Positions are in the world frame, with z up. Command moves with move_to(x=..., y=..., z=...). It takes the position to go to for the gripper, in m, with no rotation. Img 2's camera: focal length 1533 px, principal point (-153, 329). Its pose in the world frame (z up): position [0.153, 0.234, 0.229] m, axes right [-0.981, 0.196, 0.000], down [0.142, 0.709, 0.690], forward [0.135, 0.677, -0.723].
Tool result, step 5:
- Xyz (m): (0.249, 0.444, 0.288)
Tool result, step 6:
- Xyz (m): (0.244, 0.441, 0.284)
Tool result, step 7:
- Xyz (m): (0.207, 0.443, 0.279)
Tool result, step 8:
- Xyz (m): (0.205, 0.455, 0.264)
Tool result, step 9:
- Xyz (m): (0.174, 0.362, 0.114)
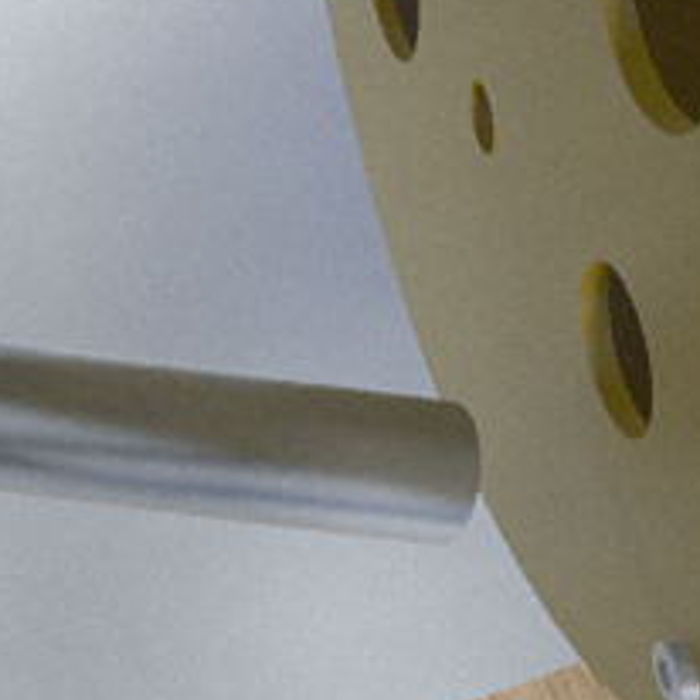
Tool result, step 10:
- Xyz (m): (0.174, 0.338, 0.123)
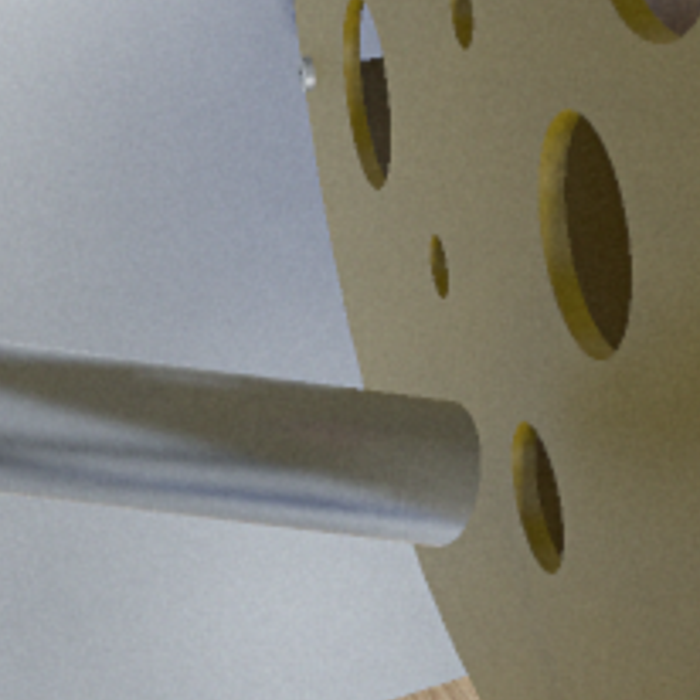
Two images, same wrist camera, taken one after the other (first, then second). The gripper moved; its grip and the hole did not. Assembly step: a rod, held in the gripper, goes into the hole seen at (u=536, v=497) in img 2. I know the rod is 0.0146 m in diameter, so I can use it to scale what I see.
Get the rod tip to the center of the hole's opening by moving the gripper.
move_to(x=0.166, y=0.338, z=0.128)
